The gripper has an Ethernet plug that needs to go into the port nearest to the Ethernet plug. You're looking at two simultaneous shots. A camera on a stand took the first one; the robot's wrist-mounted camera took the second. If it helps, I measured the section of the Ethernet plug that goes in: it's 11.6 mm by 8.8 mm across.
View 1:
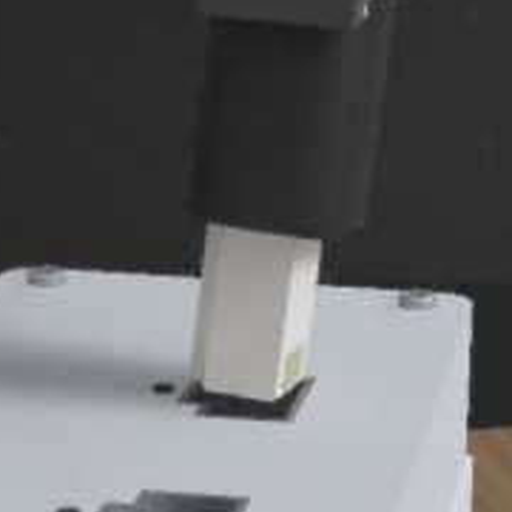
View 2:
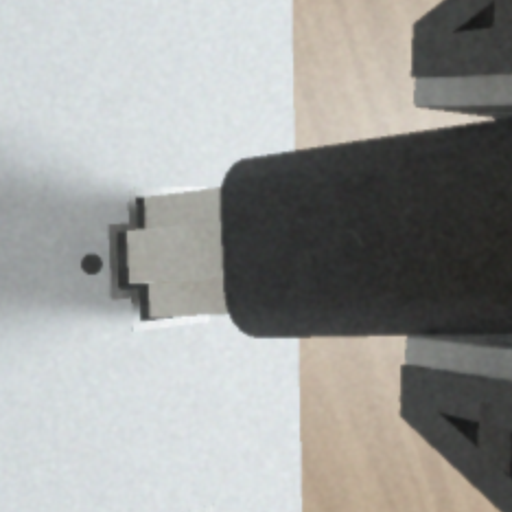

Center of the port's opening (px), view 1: [256, 396]
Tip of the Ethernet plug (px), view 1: [253, 385]
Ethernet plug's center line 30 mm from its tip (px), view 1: [297, 56]
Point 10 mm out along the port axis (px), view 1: [258, 289]
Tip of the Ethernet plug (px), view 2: [173, 257]
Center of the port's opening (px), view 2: [169, 257]
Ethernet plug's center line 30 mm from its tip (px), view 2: [406, 237]
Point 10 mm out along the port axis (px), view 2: [231, 263]
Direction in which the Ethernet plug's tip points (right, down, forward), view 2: [-0.81, 0.05, 0.58]
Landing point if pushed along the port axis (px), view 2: [167, 256]
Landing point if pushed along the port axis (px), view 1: [253, 396]
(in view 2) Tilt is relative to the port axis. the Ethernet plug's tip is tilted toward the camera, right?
yes
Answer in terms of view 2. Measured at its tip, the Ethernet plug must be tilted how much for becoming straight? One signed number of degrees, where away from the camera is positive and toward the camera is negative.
+4°
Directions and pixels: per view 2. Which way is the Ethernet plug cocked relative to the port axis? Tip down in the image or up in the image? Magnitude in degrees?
Down, 7°
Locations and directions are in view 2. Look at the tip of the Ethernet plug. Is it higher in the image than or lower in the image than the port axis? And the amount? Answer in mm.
Higher, 0.1 mm
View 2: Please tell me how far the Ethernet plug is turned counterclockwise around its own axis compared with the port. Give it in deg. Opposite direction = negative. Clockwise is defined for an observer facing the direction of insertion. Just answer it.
-4
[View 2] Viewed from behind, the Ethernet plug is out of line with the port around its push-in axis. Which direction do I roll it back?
Counterclockwise
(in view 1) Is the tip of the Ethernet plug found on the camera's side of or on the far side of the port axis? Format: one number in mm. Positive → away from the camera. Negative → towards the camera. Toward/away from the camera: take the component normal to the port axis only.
0.1
